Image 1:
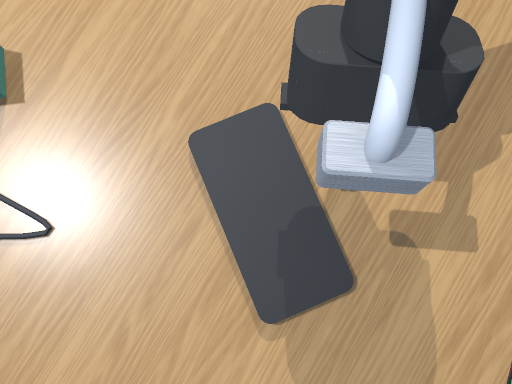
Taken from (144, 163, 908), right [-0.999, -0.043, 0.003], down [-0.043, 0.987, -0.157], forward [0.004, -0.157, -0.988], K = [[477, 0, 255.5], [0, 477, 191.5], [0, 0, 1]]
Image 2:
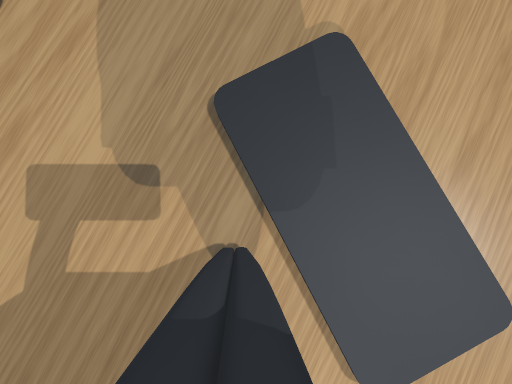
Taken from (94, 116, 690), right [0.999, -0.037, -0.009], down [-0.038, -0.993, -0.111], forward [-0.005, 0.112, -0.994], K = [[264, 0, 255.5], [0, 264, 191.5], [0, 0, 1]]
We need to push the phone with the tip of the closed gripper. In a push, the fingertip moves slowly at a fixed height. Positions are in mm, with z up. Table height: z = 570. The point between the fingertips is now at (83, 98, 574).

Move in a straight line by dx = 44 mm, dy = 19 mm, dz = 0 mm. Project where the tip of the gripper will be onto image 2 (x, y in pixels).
(334, 214)

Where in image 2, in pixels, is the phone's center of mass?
(352, 201)

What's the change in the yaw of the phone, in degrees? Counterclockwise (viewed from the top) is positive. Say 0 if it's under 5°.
0

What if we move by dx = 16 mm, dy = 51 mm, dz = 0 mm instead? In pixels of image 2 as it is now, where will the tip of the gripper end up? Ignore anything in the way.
(267, 146)

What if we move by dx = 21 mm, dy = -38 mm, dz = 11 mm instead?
(293, 370)

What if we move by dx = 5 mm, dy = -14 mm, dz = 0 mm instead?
(246, 295)
